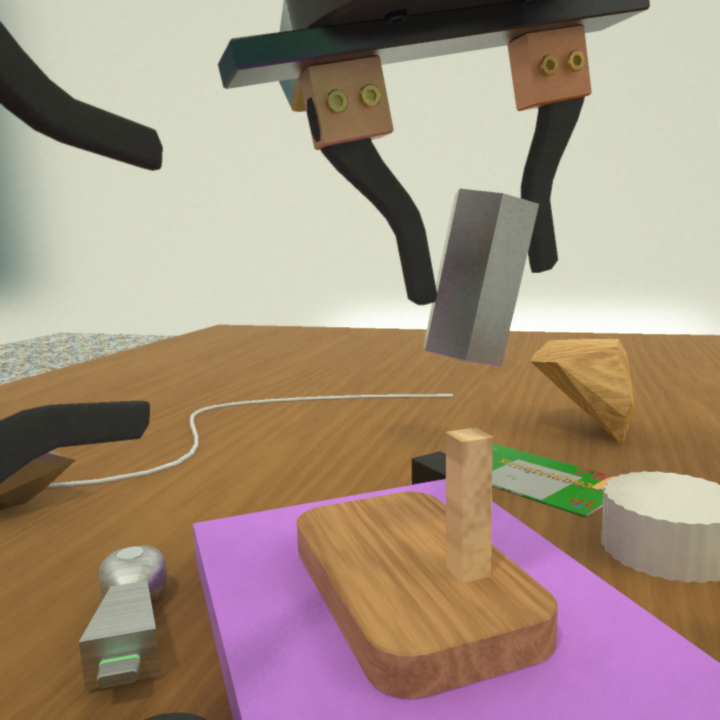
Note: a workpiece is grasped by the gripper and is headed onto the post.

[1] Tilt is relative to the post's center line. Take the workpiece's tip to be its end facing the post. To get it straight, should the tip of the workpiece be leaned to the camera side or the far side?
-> Lean it 5.7° to the far side.

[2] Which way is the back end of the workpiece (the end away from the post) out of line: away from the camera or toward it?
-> Away from the camera

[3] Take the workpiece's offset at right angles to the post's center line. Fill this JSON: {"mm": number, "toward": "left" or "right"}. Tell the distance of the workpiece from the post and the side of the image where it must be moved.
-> {"mm": 2, "toward": "right"}

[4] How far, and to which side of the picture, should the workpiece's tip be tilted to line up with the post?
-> 12.2° to the right

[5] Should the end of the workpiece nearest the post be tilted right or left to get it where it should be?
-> right
